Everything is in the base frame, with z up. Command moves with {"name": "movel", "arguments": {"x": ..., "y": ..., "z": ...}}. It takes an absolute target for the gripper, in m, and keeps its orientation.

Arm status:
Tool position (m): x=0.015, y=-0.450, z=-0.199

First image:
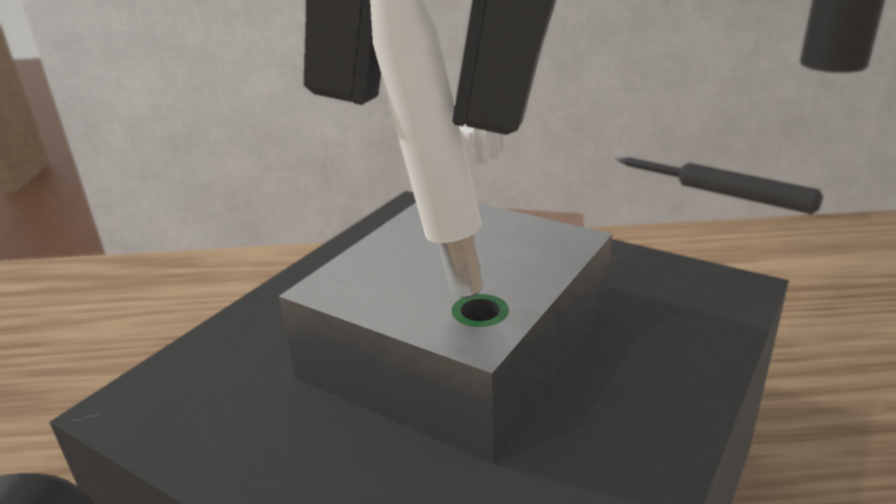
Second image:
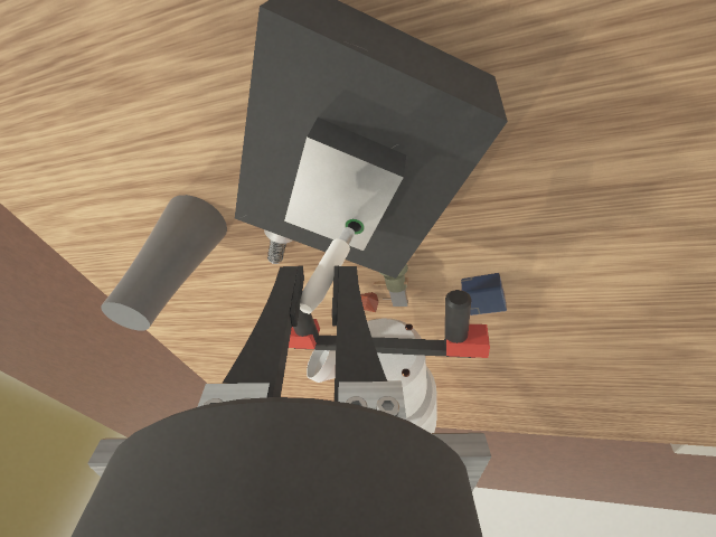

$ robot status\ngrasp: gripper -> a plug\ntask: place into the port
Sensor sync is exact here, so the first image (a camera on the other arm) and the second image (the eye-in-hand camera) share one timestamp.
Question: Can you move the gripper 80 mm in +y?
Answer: {"name": "movel", "arguments": {"x": 0.015, "y": -0.370, "z": -0.199}}

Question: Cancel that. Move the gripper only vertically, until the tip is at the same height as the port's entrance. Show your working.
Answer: Now at x=0.015, y=-0.450, z=-0.199
Move by x=0.000, y=0.000, z=-0.003
x: 0.015 + 0.000 = 0.015
y: -0.450 + 0.000 = -0.450
z: -0.199 - 0.003 = -0.202
So: {"name": "movel", "arguments": {"x": 0.015, "y": -0.450, "z": -0.202}}
